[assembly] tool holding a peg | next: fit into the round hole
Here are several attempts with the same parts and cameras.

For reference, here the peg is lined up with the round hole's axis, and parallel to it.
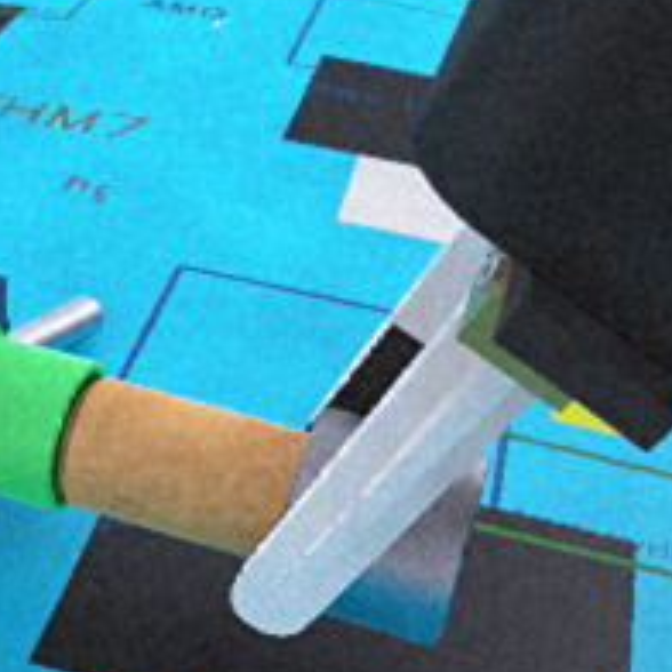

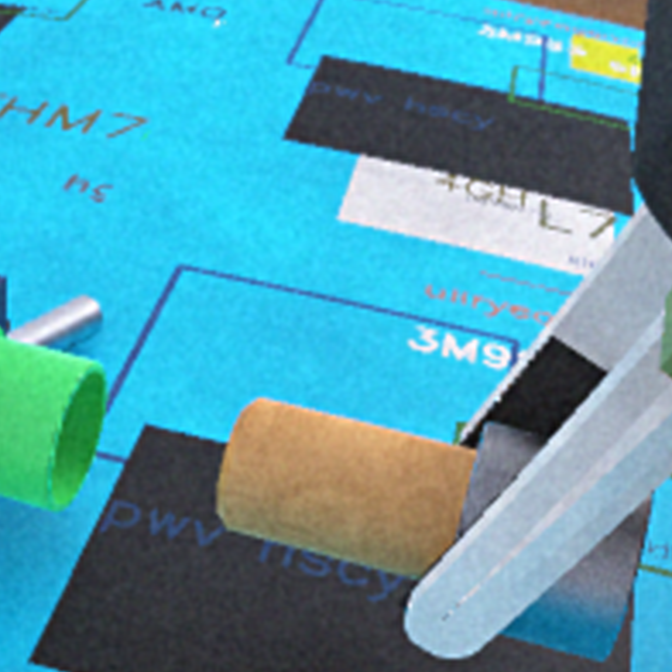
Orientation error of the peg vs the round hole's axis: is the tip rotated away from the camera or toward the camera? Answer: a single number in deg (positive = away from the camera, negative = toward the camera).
2
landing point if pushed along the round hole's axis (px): (87, 419)
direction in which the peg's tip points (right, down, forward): [-0.91, -0.25, 0.33]

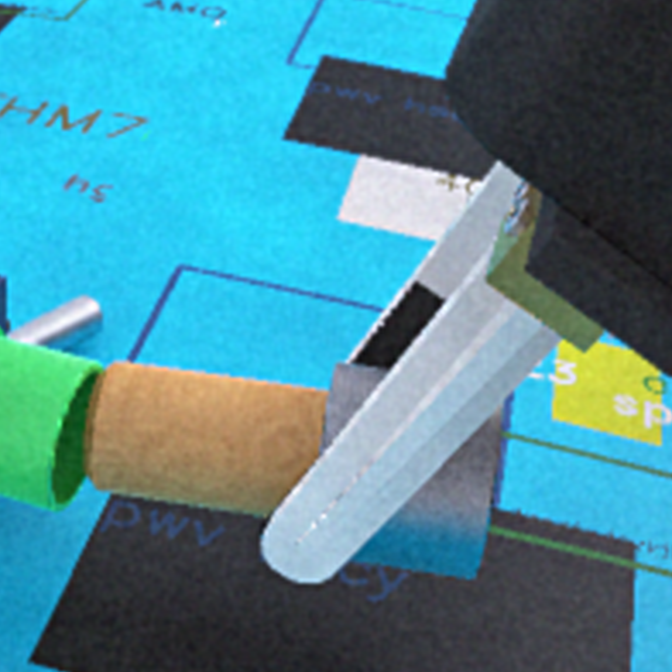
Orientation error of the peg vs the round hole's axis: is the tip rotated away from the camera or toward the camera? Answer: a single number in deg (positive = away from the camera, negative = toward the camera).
-4
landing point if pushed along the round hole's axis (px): (89, 422)
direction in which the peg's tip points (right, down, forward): [-0.96, -0.15, 0.24]

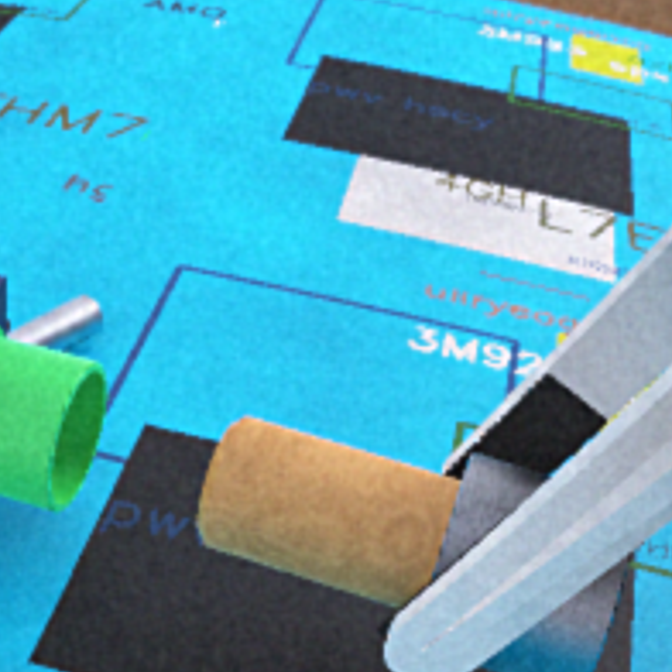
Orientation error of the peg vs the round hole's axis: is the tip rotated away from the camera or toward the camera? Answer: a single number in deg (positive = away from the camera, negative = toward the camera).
1
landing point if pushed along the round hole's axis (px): (79, 438)
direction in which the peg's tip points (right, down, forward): [-0.90, -0.29, 0.32]

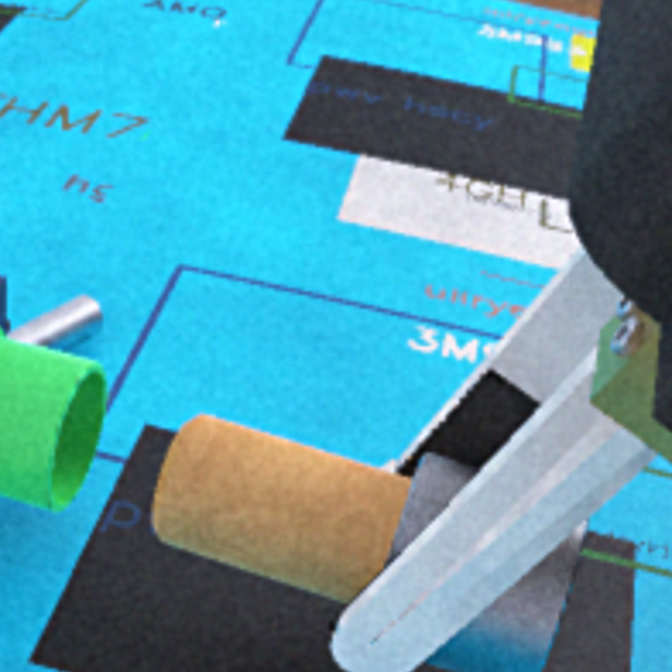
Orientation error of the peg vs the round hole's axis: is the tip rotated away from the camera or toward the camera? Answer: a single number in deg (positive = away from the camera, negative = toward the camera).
0
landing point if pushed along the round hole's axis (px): (78, 447)
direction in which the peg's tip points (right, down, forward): [-0.91, -0.30, 0.30]

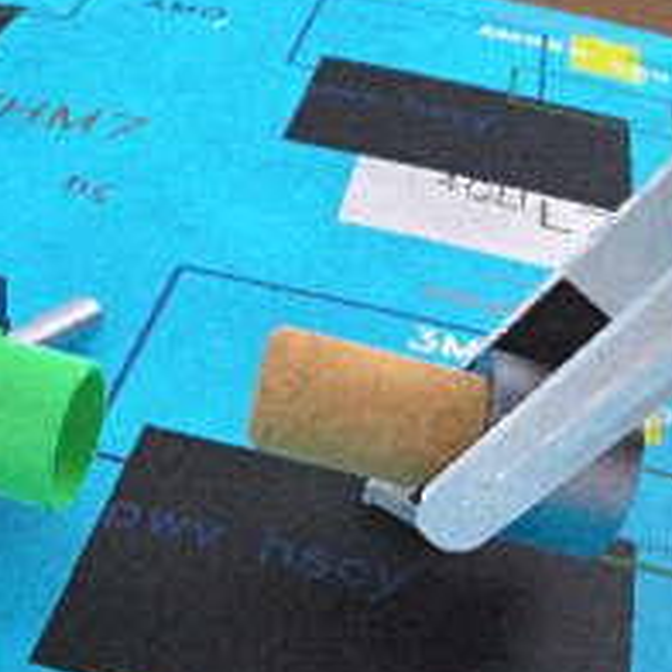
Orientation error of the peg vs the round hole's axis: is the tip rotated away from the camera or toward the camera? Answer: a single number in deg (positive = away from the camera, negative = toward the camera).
-14
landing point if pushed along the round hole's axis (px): (129, 350)
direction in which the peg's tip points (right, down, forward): [-0.97, -0.23, 0.07]

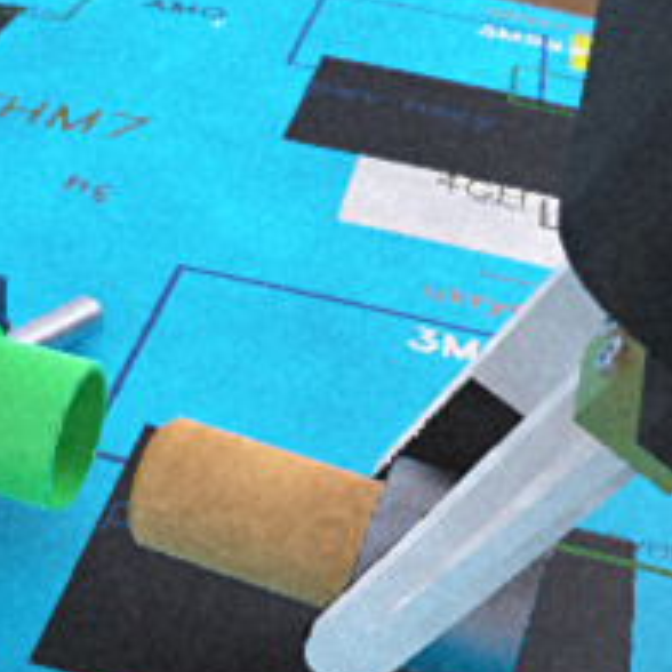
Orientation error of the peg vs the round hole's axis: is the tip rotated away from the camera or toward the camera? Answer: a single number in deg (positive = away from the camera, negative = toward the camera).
2
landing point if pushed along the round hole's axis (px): (78, 456)
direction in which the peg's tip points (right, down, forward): [-0.89, -0.31, 0.33]

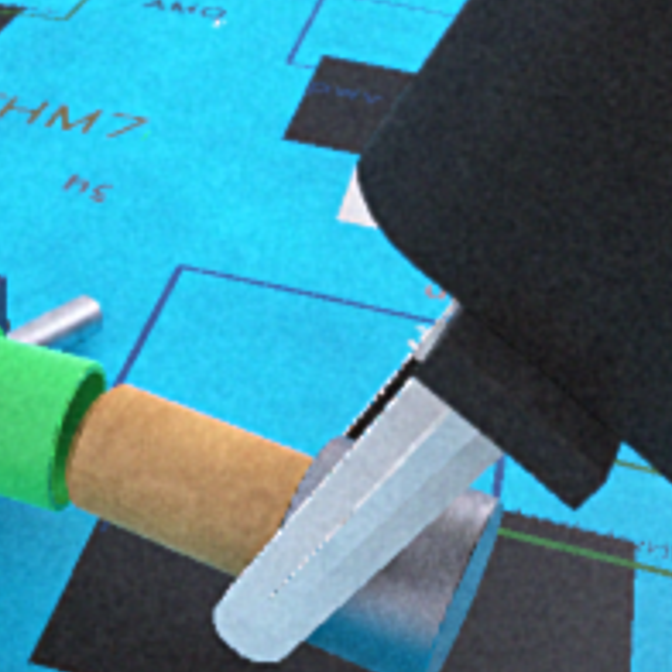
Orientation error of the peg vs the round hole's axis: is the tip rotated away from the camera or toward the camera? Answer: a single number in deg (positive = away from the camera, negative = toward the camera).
6
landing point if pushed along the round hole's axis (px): (79, 438)
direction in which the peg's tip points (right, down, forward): [-0.84, -0.37, 0.39]
